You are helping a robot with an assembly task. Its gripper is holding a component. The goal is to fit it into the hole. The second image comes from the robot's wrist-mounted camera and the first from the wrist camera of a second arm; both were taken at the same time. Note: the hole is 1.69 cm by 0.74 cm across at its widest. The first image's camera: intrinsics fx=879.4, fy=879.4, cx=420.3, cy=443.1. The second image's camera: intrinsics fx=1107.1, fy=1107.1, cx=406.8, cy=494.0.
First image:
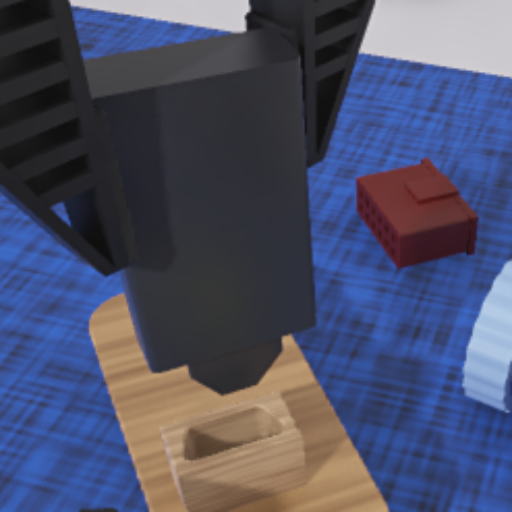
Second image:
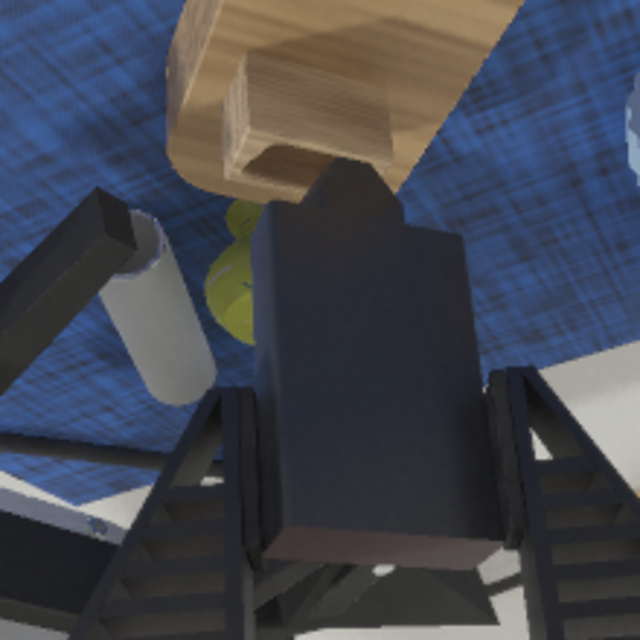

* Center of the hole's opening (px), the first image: [230, 429]
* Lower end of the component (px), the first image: [237, 385]
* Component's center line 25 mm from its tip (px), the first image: [217, 263]
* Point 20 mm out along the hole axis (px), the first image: [214, 338]
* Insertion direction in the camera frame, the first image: [-0.04, 0.66, 0.75]
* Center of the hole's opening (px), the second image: [309, 171]
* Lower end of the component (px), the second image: [351, 165]
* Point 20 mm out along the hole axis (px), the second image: [317, 293]
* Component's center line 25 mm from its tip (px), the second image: [365, 325]
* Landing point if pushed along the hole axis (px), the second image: [350, 147]
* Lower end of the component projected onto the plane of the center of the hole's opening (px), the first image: [239, 398]
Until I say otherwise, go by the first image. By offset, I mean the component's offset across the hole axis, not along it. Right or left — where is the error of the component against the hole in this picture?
Right
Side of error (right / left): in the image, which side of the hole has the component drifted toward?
Right
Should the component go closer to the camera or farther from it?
Closer
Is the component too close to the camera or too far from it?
Too far
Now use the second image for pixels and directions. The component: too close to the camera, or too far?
Too close
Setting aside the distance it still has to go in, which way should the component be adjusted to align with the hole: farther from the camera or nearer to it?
Farther
